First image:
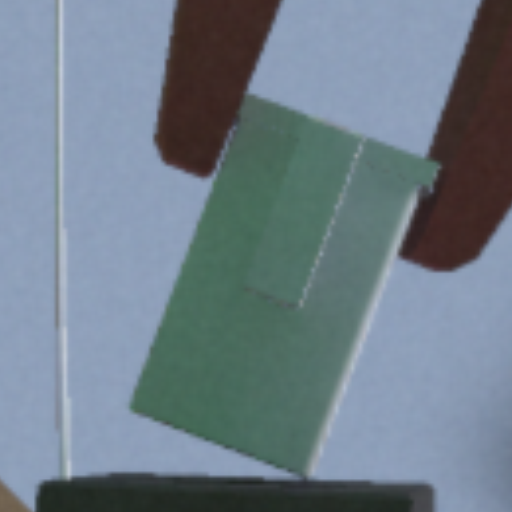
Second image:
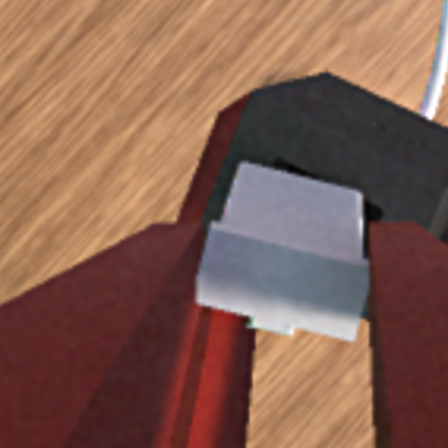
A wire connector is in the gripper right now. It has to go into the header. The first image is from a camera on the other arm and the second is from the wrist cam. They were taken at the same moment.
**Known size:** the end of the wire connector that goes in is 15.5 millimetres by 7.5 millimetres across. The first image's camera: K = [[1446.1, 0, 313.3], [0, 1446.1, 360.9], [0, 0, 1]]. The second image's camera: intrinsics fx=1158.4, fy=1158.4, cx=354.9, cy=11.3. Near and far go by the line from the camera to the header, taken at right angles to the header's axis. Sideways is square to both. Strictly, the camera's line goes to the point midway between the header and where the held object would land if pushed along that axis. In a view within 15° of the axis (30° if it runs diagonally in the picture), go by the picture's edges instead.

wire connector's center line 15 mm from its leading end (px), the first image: [287, 270]

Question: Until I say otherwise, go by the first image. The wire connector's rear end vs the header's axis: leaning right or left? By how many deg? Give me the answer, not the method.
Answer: 19.0 degrees right

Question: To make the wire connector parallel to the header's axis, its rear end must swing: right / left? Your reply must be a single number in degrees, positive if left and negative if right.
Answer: +19.0

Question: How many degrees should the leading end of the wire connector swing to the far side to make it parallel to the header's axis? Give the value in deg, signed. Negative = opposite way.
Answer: -3.1

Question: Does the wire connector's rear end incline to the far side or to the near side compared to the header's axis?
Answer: near side
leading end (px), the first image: [222, 443]
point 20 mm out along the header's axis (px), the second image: [257, 245]

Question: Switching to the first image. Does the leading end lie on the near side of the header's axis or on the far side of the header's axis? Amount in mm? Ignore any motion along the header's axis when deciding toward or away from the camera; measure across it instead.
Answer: 0.8 mm to the far side

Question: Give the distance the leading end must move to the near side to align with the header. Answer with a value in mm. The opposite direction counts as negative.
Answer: +0.8
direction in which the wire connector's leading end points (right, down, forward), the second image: [-0.01, -0.14, 0.99]
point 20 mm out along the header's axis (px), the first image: [256, 235]

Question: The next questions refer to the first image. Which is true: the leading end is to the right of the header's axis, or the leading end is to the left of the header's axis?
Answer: left
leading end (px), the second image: [293, 204]

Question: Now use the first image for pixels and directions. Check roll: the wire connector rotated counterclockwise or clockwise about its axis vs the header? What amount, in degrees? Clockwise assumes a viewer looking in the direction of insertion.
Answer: 6.6 degrees counterclockwise
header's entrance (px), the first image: [249, 482]
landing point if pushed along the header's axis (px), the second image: [302, 199]
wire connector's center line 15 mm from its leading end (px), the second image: [288, 245]
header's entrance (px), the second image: [318, 210]
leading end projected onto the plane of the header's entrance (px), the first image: [220, 480]

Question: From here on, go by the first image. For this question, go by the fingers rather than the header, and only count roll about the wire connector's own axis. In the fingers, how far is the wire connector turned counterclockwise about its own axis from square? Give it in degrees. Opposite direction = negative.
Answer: -14.8

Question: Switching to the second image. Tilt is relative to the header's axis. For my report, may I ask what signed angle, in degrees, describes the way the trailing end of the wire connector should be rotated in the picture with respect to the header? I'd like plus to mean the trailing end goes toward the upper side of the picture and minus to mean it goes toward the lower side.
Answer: +14.5°

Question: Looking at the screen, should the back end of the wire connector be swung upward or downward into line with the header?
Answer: upward

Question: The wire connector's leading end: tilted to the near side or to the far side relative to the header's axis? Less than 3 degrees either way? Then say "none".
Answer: far side

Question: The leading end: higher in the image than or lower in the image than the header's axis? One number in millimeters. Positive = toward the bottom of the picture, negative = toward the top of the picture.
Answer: -2.1
